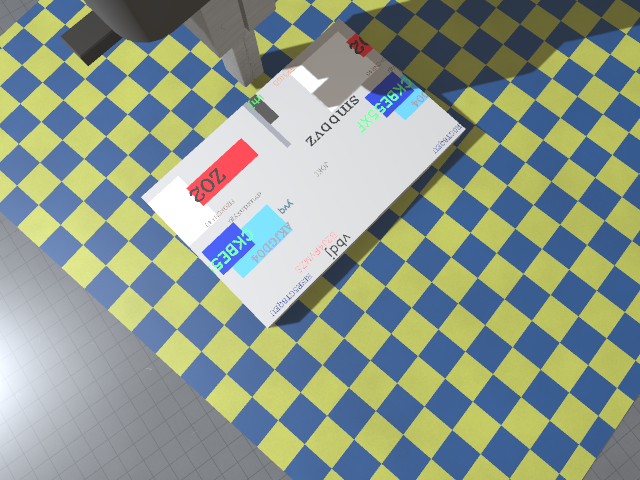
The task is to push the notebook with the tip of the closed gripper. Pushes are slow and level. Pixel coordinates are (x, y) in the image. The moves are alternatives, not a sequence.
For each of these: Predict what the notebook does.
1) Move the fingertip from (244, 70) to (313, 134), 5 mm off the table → It slides, and turns clockwise by about 10° (seen from above).
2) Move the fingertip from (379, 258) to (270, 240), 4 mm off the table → It slides, and turns clockwise by about 25° (seen from above).
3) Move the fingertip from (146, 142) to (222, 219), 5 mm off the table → It slides, and turns counterclockwise by about 20° (seen from above).
